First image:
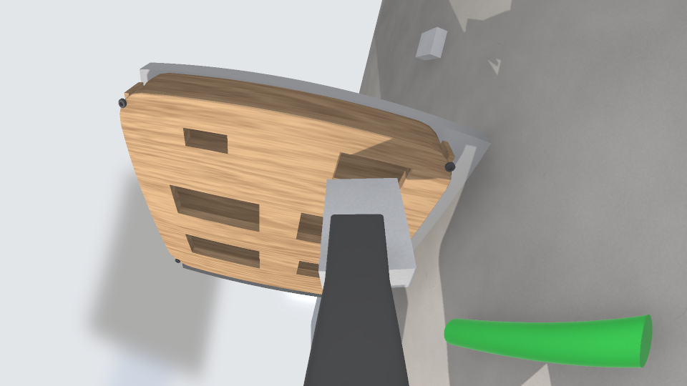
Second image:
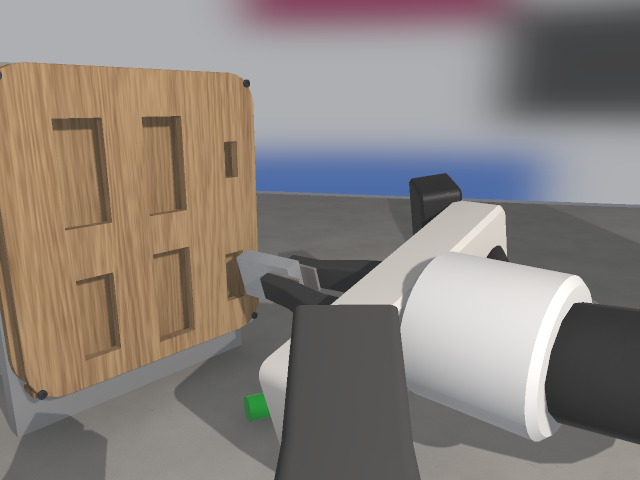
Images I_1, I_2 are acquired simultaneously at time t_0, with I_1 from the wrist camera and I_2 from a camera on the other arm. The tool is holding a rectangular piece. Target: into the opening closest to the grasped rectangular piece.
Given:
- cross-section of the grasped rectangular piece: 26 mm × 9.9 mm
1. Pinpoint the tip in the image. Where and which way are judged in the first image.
[362, 189]
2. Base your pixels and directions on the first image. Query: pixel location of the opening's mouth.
[372, 174]
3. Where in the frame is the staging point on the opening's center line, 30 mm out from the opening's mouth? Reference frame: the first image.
[376, 232]
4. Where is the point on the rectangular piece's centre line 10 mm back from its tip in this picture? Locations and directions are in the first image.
[363, 207]
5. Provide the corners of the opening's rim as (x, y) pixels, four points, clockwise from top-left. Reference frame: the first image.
[341, 153], [411, 169], [399, 192], [333, 178]
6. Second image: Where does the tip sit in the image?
[247, 272]
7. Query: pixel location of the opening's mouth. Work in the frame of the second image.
[236, 276]
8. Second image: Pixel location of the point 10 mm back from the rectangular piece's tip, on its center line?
[259, 275]
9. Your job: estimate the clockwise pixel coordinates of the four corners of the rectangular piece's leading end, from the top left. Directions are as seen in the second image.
[236, 257], [247, 249], [257, 285], [246, 294]
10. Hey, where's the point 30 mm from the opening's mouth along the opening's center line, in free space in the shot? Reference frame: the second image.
[269, 286]
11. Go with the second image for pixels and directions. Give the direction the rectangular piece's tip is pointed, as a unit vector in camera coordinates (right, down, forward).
[-0.79, -0.15, 0.60]
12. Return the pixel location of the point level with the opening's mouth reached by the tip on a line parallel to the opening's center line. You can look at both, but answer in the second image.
[236, 268]
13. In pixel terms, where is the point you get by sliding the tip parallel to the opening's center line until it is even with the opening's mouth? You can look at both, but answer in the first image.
[361, 171]
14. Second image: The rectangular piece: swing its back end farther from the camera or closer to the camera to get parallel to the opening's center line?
Closer
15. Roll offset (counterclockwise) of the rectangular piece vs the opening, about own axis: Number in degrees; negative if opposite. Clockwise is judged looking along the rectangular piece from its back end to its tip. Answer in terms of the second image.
17
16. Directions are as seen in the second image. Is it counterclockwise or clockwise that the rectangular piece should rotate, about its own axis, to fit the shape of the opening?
Clockwise
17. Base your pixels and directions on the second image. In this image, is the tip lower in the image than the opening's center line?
No
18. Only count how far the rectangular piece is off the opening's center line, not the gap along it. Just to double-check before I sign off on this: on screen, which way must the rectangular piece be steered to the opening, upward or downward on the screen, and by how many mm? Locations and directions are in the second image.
Downward, 4 mm
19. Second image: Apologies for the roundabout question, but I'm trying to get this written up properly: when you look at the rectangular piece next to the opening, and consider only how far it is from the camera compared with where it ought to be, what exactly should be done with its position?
Move it farther from the camera
